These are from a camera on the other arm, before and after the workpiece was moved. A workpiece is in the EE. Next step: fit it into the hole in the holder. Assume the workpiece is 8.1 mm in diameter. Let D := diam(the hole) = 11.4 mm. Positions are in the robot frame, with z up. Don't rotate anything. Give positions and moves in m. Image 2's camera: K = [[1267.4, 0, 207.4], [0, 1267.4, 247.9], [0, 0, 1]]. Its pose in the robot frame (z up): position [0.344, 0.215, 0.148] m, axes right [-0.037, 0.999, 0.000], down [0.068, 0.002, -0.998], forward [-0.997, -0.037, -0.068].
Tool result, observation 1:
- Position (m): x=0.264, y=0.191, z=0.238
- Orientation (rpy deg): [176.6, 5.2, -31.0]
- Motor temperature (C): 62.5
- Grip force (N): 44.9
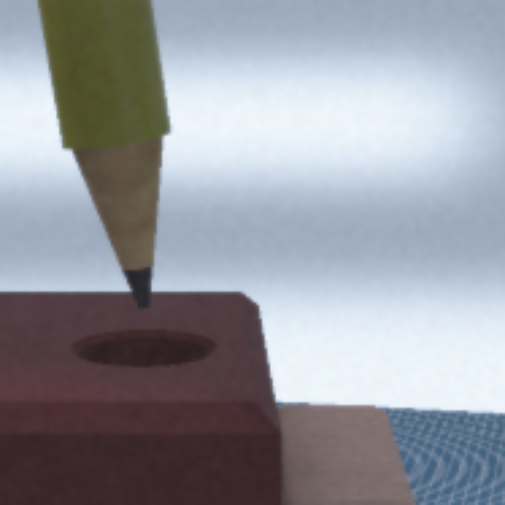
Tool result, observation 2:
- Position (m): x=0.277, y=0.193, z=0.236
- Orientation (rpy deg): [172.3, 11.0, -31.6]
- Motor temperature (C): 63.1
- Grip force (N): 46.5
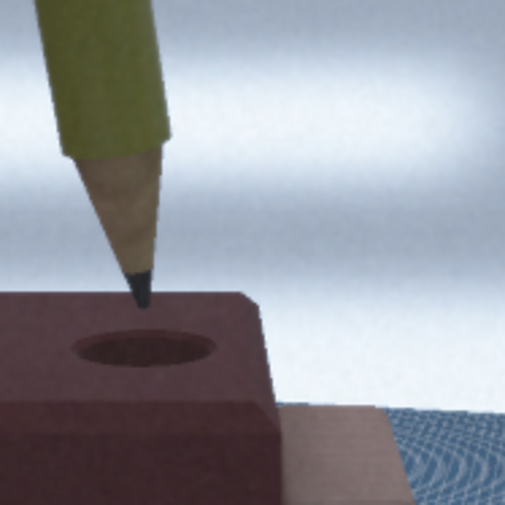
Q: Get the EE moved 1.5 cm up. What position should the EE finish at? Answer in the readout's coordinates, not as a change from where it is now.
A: x=0.277, y=0.193, z=0.251
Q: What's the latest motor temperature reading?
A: 63.1 C
